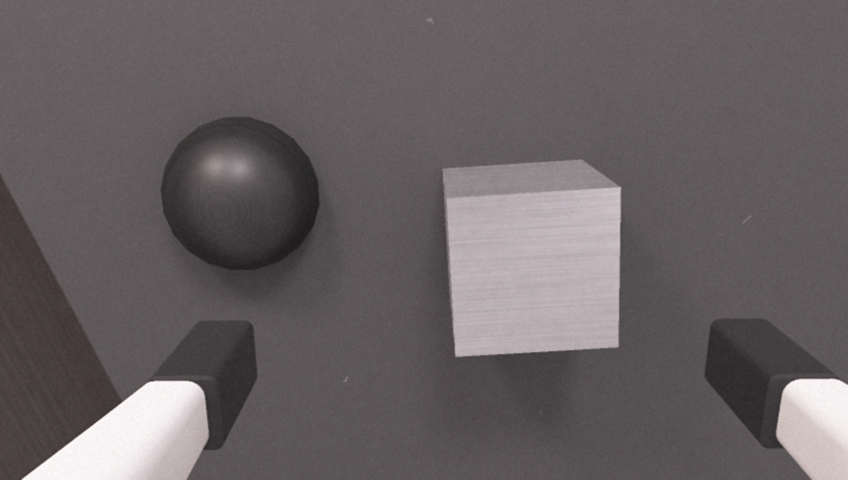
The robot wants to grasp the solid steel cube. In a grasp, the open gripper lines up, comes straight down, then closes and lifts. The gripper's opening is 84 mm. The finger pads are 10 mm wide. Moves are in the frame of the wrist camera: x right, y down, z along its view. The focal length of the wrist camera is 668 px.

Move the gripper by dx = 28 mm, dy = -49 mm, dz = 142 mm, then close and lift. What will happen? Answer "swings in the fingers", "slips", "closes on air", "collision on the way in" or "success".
slips

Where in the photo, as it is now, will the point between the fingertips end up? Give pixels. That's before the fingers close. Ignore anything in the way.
(521, 169)

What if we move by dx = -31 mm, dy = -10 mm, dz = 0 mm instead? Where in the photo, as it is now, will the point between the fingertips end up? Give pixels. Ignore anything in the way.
(312, 297)

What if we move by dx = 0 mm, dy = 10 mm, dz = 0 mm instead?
(480, 404)

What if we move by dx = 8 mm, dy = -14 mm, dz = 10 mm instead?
(516, 273)

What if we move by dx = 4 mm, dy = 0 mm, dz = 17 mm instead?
(494, 335)
